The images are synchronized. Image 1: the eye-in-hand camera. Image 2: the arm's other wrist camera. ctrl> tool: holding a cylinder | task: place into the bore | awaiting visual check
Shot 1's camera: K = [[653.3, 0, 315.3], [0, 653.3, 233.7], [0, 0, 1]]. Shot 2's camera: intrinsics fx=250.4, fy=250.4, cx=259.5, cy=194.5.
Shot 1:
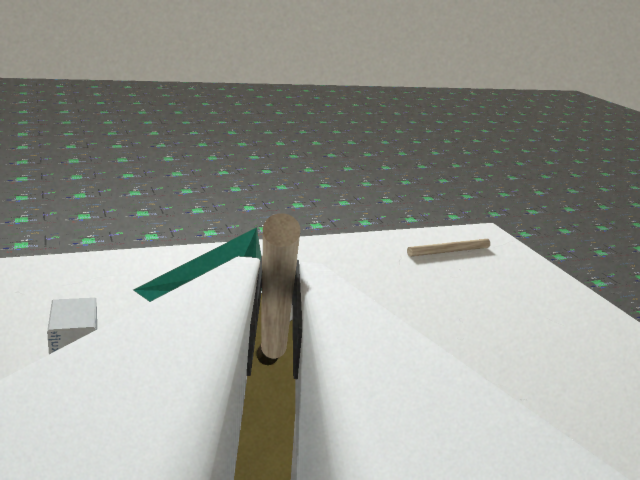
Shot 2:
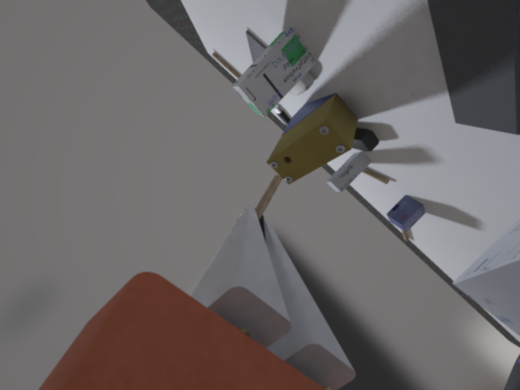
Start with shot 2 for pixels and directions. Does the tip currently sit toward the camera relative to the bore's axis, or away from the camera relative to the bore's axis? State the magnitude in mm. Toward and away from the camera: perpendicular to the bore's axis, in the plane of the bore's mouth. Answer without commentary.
toward, 2.6 mm
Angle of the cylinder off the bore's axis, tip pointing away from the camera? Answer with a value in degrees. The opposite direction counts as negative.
-8
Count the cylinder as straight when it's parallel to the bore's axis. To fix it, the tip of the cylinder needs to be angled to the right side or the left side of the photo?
It needs to be angled to the left side.
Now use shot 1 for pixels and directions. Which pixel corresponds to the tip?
[273, 346]
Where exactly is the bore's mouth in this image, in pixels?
[267, 353]
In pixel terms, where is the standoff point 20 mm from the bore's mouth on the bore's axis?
[269, 341]
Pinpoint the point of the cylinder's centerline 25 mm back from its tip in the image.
[276, 310]
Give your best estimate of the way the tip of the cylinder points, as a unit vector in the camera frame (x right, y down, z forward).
[-0.08, 0.47, 0.88]
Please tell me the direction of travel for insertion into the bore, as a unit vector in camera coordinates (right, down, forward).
[-0.09, 0.33, 0.94]
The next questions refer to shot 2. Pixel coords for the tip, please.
[278, 177]
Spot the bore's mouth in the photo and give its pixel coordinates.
[287, 160]
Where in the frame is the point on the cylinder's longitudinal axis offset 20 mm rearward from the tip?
[267, 197]
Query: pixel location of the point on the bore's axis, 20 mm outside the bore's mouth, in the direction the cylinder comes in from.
[280, 174]
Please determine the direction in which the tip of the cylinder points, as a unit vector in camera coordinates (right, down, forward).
[0.43, -0.72, 0.54]
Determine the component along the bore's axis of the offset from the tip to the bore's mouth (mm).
27.1 mm
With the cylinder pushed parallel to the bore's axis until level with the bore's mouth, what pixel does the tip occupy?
[288, 157]
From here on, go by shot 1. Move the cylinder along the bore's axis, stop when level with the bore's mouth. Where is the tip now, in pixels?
[271, 361]
